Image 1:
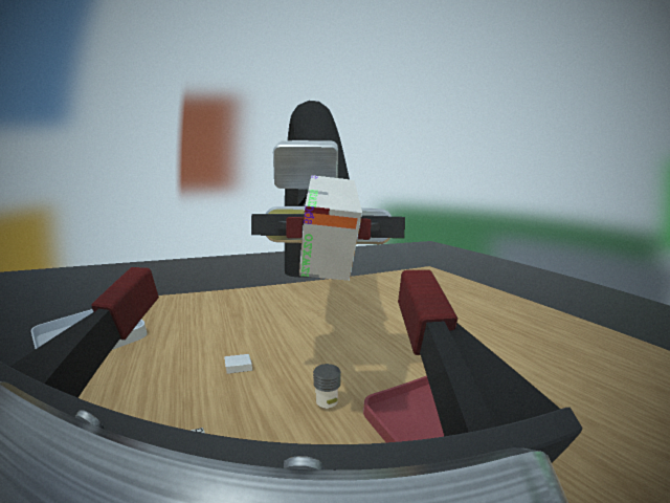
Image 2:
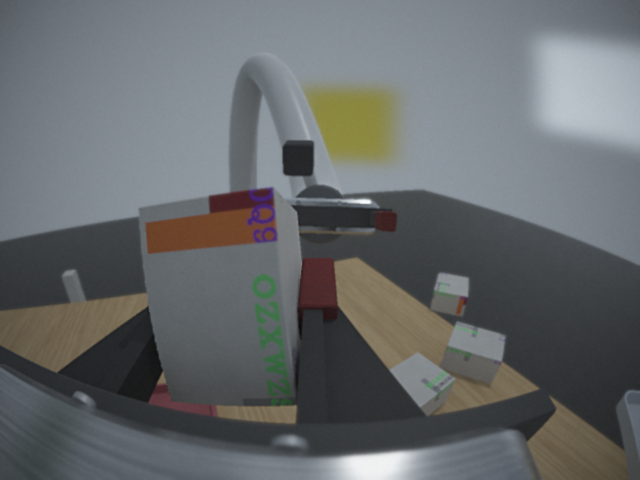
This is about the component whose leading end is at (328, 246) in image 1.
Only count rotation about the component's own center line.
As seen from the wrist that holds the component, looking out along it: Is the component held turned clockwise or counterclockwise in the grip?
Counterclockwise
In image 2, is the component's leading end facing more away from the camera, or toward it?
Away
